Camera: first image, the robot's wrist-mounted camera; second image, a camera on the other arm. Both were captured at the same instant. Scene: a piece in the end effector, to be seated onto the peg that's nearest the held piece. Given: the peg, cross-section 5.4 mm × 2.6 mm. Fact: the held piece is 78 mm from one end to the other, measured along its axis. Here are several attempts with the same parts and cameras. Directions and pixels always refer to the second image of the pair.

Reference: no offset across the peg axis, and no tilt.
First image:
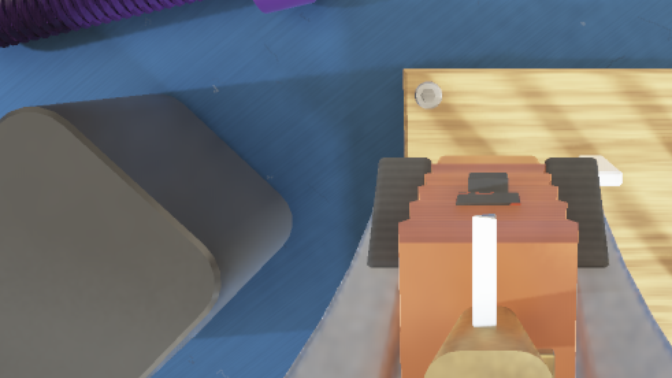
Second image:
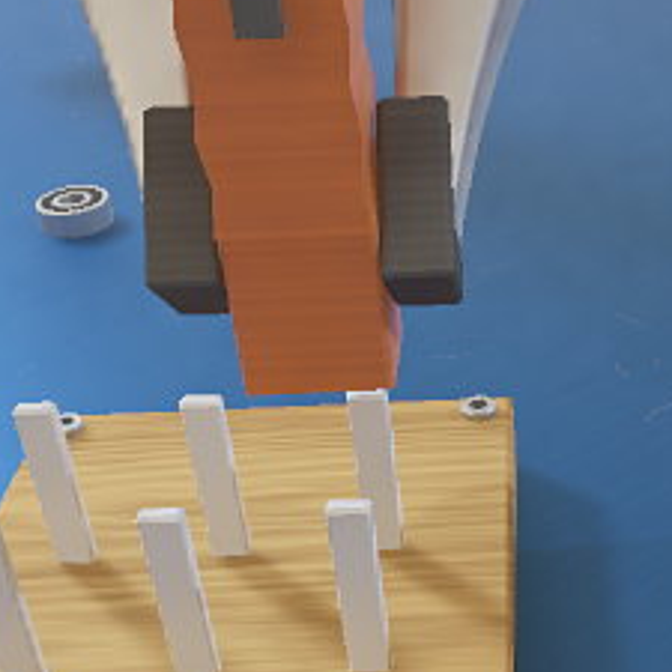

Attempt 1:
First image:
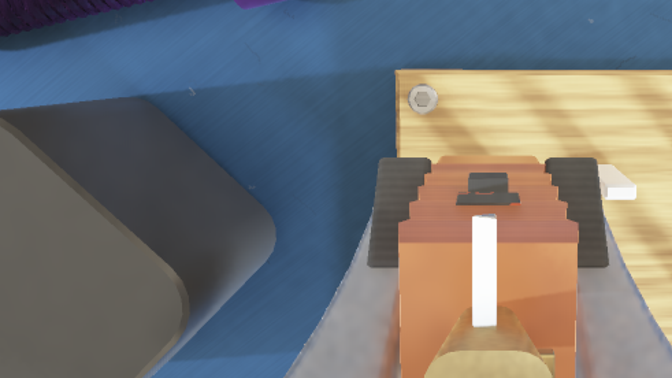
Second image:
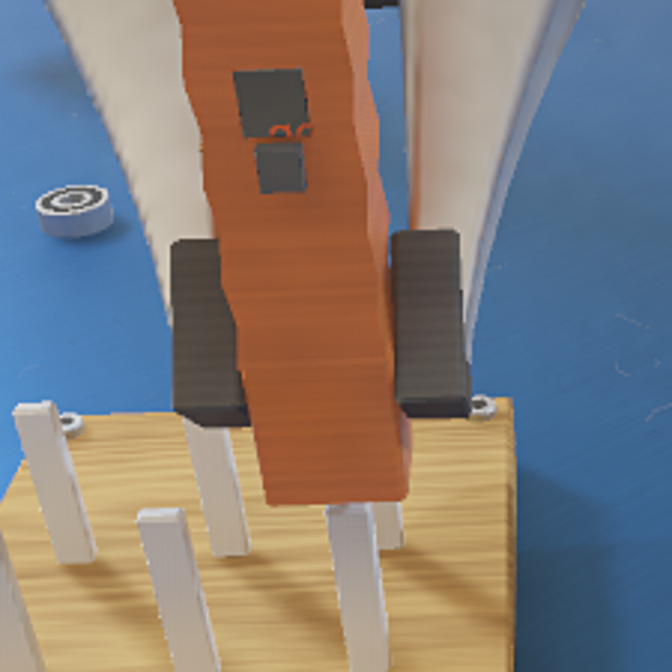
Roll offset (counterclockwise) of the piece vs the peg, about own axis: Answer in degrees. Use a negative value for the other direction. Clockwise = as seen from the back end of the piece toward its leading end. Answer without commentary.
0

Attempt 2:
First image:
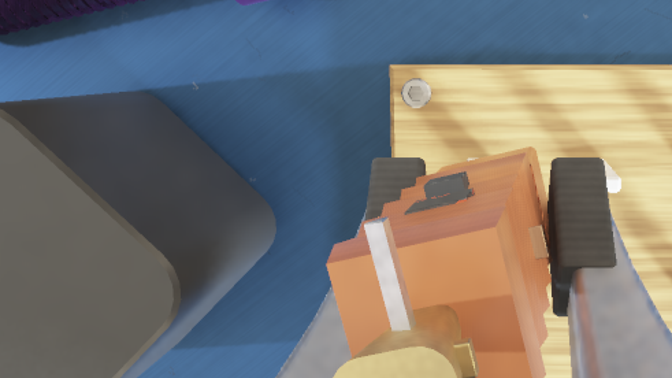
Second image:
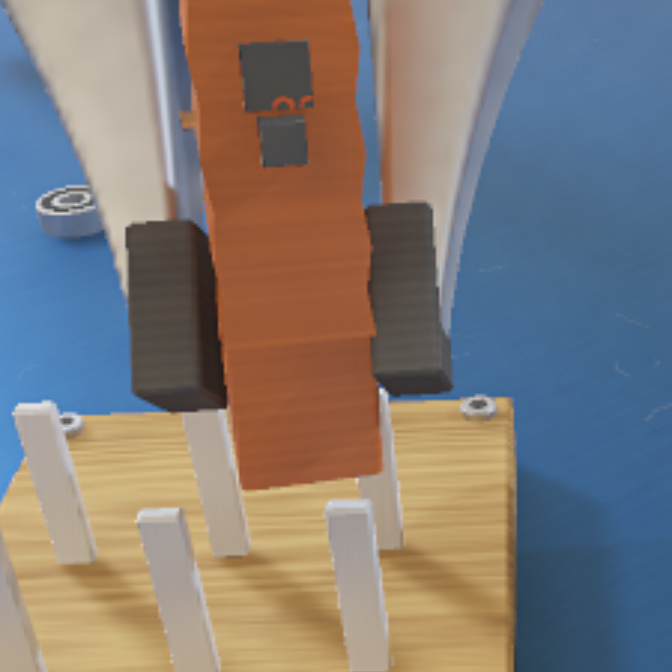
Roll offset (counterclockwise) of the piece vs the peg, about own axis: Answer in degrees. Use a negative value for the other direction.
14

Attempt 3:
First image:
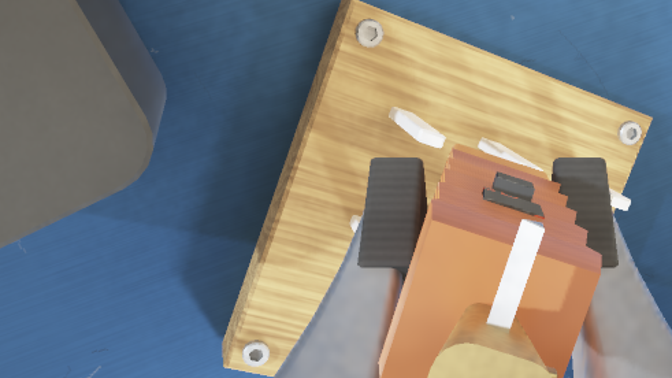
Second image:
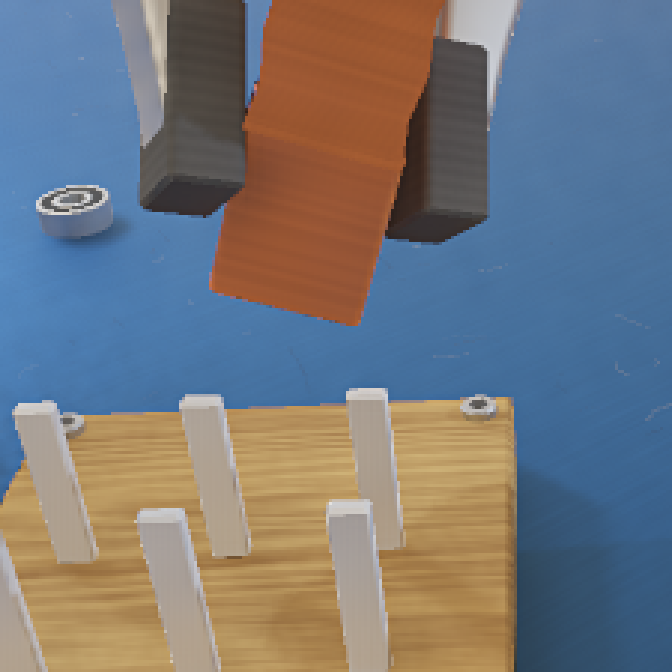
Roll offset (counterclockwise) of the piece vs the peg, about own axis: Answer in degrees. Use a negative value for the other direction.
3

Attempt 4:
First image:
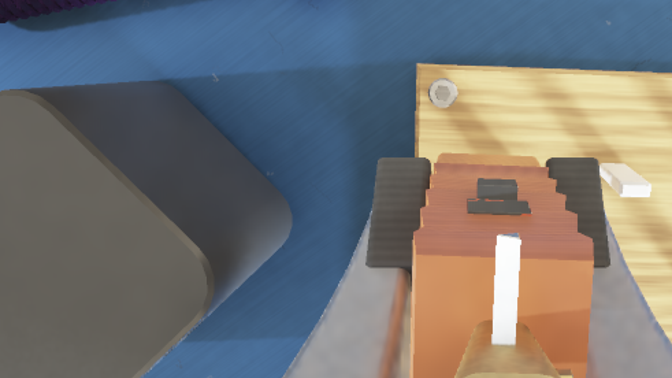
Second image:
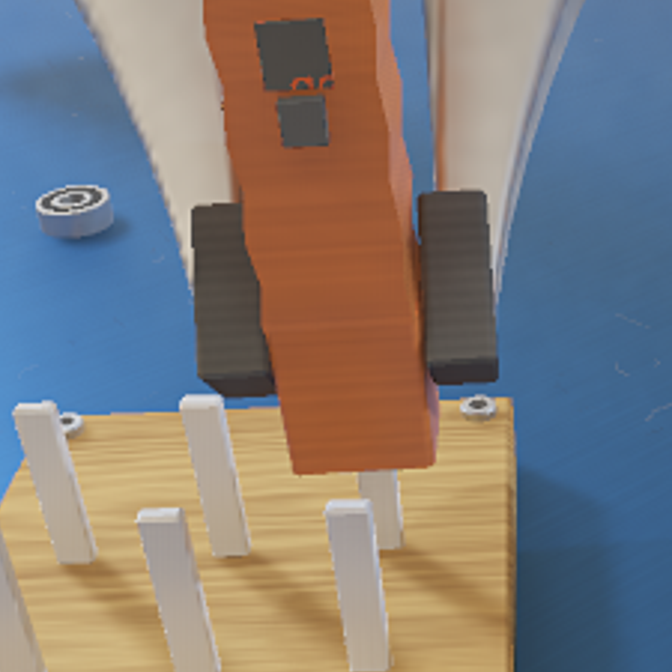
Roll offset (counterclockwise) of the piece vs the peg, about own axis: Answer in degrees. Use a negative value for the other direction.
0
